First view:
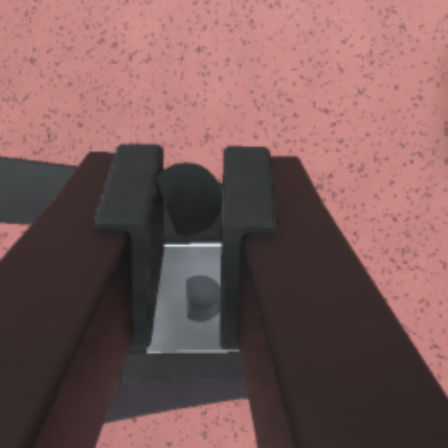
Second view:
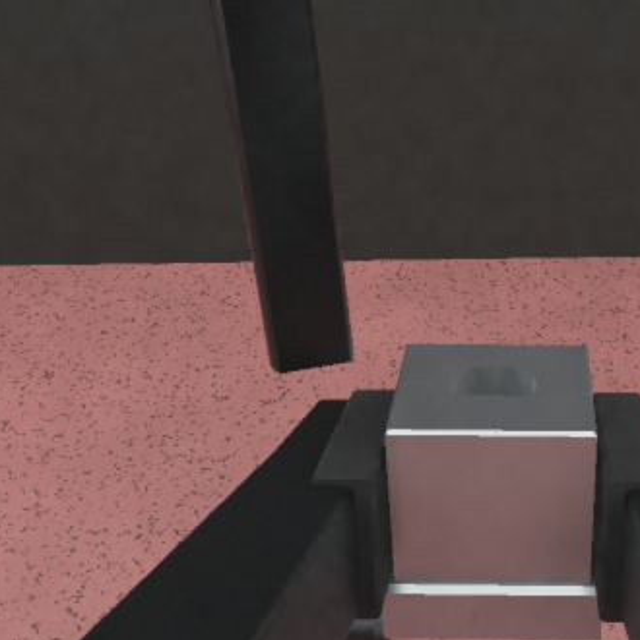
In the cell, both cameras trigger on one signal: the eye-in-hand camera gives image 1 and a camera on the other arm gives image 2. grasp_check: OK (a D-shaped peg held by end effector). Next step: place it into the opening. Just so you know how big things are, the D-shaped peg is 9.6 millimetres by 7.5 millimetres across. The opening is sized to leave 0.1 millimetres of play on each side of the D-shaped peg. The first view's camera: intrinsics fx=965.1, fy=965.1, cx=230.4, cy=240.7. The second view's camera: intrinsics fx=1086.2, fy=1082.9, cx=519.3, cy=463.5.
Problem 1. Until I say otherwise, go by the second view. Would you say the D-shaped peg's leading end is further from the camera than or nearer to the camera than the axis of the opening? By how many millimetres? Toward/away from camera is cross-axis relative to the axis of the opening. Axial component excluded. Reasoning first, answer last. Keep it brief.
Tip at (312,358), opening at (494,384)
Gap along the axis ≈ 3.2 mm
Pushed straight in, it lands at (314,382)
Its miss has a component of 9.7 px further from the camera
Scale that way ≈ 3.88 px/mm
Offset = 9.7 / 3.88 = 2.5 mm
Answer: 2.5 mm further

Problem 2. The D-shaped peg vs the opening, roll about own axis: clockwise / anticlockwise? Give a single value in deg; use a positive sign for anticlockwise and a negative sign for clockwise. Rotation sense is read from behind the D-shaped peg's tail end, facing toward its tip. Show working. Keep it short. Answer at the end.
Across its tip, its midline runs from (269,365) to (353,351)
Matched to the opening, that would run from (270,359) to (353,357)
So it's rolled about 19° anticlockwise
Answer: 19

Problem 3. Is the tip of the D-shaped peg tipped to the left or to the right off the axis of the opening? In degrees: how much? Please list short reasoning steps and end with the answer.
Tip at (312,358)
30 mm back along its center line: (273,86)
If it were straight, that would be at (284,86)
The difference has a component of 11.2 px to the left
At about 10.18 px/mm, that's 11.2 / 10.18 = 1.1 mm
Its tail end leans asin(1.1 / 30) = 2° that way, so its tip points to the right
Answer: 2 deg right
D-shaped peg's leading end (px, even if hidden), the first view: (198,199)
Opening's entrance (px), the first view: (200,298)
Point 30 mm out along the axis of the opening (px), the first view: (196,322)
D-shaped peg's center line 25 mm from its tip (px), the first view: (194,199)
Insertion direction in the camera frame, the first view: [-0.01, -0.08, 1.00]
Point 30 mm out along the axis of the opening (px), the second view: (492,120)
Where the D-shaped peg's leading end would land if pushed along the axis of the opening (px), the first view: (198,198)

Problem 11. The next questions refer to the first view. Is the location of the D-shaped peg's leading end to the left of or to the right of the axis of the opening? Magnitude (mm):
0.3 mm left
